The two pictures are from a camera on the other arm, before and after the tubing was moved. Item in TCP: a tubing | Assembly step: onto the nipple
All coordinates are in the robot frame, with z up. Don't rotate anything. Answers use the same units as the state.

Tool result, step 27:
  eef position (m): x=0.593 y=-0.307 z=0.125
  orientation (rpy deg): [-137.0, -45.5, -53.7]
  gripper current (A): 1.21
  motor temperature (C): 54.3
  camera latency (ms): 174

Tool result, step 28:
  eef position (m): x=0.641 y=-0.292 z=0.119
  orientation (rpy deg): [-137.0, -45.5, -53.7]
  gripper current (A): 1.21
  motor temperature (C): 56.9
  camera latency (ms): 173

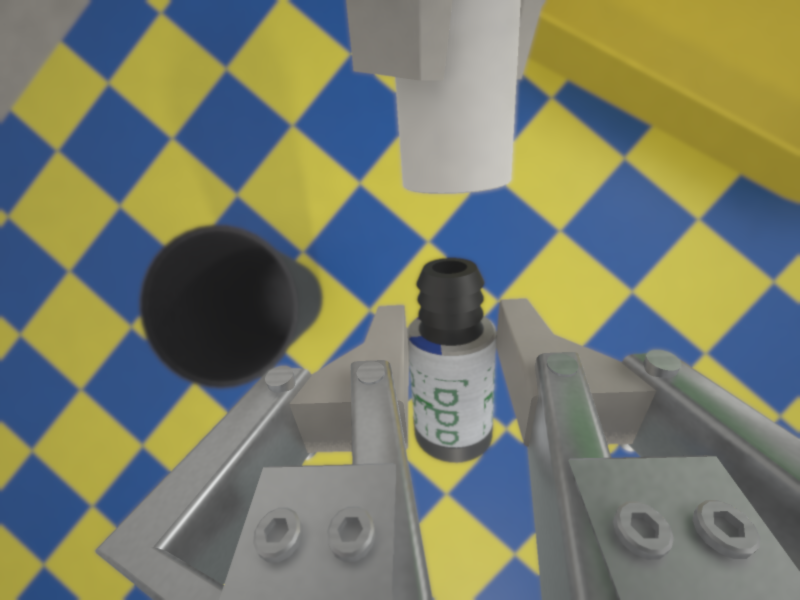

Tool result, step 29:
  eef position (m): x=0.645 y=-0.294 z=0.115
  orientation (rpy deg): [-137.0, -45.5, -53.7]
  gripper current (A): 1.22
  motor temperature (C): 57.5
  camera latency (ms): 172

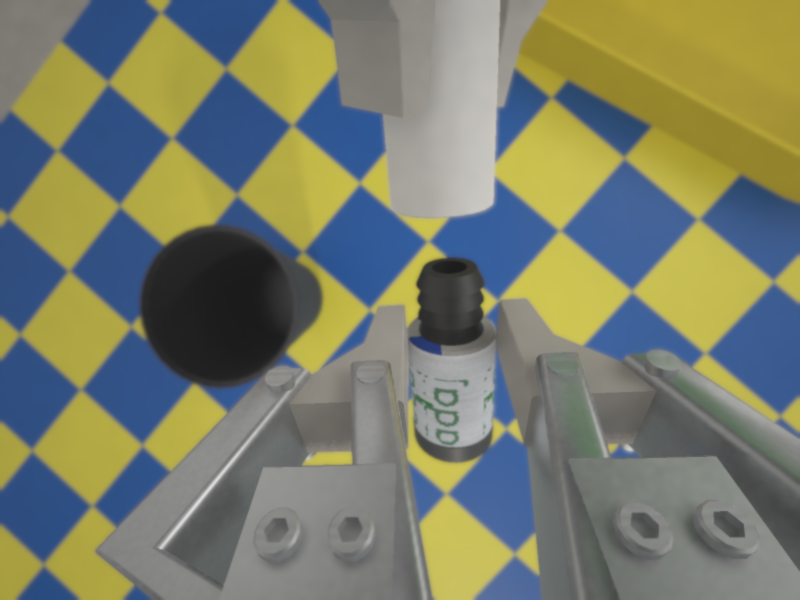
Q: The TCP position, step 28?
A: x=0.641 y=-0.292 z=0.119

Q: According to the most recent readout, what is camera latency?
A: 172 ms
